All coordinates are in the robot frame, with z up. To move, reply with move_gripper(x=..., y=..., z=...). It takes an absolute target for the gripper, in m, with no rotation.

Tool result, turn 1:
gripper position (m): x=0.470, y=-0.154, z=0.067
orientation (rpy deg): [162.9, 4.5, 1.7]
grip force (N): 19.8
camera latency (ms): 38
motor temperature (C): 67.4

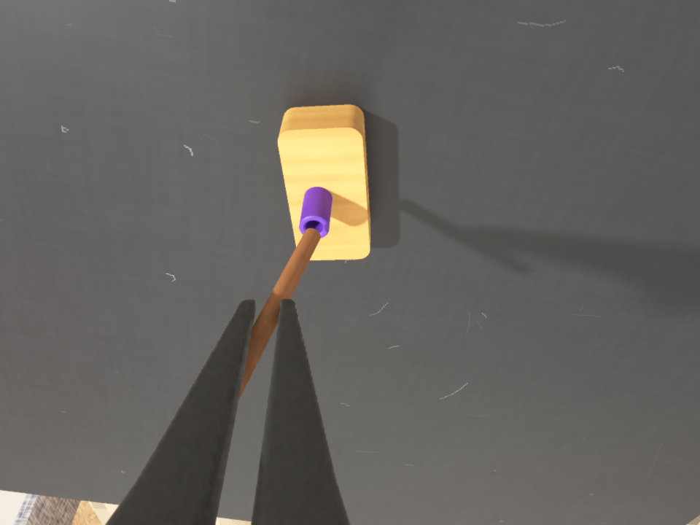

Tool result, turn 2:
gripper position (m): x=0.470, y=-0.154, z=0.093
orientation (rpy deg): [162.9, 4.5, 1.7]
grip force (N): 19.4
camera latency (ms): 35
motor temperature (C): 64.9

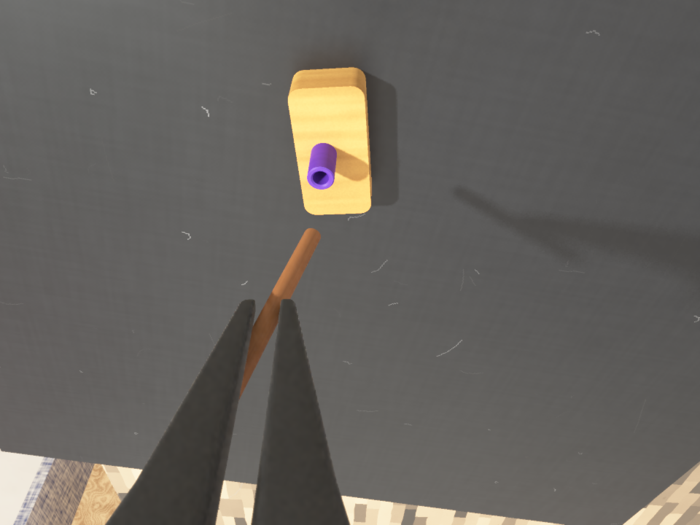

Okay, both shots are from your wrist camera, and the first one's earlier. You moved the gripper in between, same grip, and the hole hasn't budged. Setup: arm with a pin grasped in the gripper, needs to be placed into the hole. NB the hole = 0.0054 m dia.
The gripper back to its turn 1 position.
move_gripper(x=0.470, y=-0.154, z=0.067)
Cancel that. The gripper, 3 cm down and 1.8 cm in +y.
move_gripper(x=0.470, y=-0.136, z=0.063)
